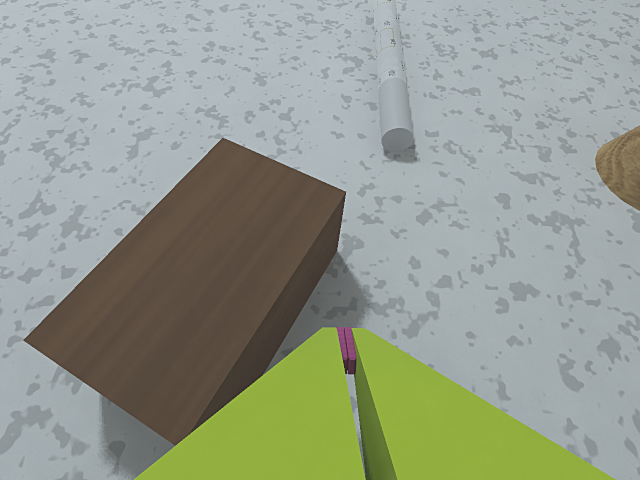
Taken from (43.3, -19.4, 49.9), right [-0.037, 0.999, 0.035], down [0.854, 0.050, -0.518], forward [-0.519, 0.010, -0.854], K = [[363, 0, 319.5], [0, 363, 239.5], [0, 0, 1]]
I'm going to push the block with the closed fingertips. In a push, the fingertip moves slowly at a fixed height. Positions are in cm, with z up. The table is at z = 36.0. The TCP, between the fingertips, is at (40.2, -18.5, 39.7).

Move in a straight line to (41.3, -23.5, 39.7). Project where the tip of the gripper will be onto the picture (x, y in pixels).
(159, 362)

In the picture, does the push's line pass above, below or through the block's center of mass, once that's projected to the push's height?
Below it

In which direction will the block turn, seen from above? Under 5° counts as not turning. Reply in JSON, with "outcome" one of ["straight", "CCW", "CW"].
{"outcome": "CW"}
